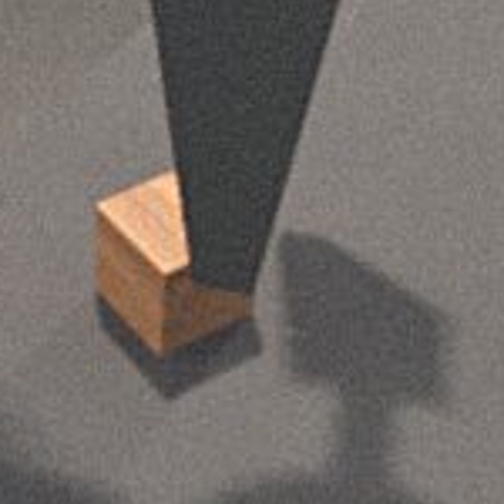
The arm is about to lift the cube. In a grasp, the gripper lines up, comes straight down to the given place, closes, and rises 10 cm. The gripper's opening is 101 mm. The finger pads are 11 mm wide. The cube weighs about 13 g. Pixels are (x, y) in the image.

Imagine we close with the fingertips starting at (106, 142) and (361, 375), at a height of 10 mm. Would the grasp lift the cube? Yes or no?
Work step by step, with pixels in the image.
Way in: clear.
The fingers overlap it by 18 mm from their tips.
Width at the pads: 27 mm
Once gripped, the pads press on it head-on.
Weight: about 13 g
Center of mass: (175, 259), 13 mm horizontally from the middle of where it's gripped
The pads can hold that.
Answer: Yes
